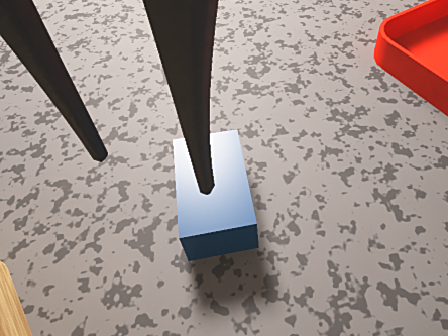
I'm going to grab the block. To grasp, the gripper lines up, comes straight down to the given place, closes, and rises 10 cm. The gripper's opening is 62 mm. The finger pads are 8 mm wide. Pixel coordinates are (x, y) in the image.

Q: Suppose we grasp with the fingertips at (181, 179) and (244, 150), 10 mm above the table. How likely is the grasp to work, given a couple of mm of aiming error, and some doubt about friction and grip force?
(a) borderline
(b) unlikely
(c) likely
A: a
